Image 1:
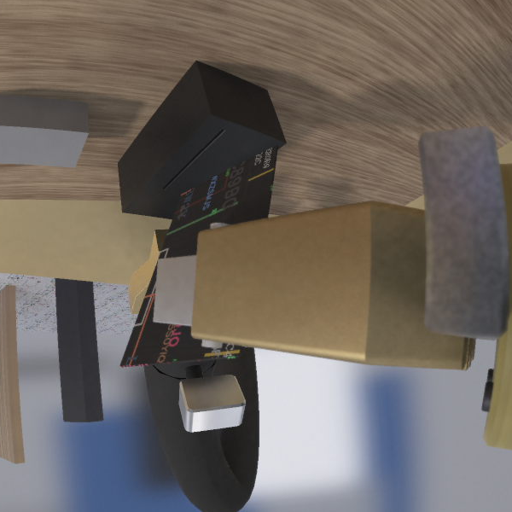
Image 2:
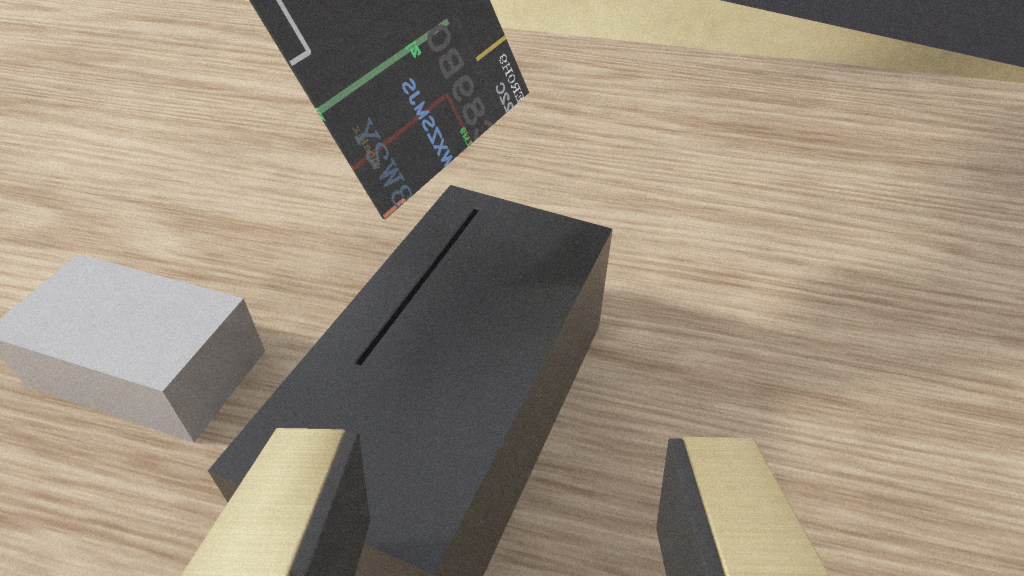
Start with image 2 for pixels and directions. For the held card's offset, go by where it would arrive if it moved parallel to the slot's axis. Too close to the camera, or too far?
Too far.

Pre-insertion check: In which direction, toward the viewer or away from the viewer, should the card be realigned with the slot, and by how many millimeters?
Toward the viewer, 20 mm

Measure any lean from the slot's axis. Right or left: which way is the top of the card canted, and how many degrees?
Left, 22.1 degrees

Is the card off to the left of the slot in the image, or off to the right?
It's off to the right.

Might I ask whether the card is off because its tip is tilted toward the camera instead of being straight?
Yes
